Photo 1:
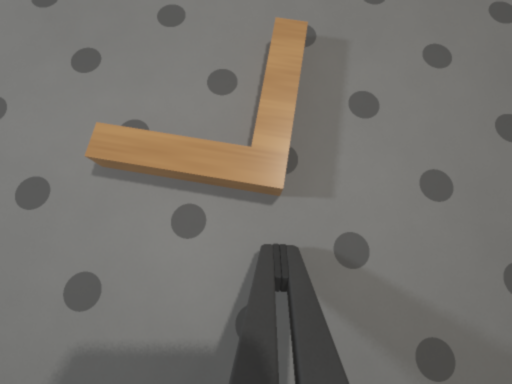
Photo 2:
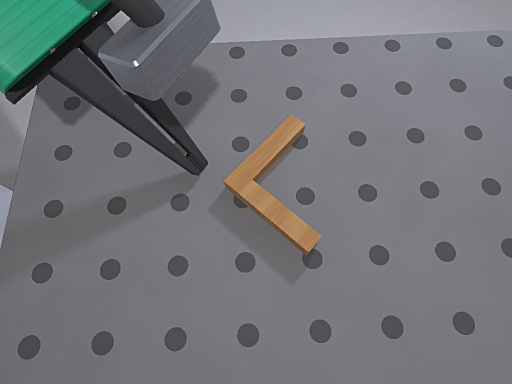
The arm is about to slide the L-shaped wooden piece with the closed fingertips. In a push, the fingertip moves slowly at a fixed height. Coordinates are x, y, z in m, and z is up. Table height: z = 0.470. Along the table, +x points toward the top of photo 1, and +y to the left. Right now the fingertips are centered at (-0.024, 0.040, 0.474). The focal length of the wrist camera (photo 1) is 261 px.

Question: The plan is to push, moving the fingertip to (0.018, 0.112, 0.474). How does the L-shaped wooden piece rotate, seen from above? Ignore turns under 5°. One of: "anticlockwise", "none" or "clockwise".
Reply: clockwise
